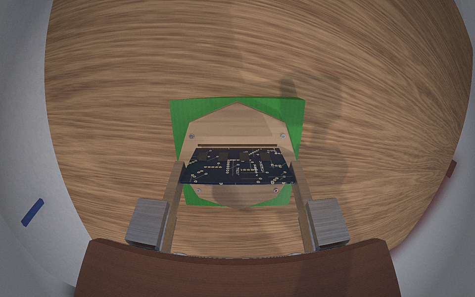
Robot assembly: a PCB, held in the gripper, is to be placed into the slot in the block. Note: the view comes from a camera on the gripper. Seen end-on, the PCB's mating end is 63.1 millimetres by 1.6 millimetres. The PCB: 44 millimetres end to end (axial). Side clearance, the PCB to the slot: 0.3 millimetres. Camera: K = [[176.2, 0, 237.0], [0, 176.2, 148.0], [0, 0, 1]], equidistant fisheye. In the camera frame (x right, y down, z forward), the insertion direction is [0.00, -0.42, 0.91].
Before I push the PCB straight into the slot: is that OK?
Yes. It's lined up and straight, so slide it straight in.
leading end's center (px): [237, 148]
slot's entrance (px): [237, 145]
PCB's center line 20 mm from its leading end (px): [237, 161]
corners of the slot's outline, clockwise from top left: [198, 144], [276, 144], [276, 146], [198, 146]
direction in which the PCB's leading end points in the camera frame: [0.00, -0.42, 0.91]
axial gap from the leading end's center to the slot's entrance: 7 mm
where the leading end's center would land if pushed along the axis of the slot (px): [237, 144]
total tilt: 0.2°
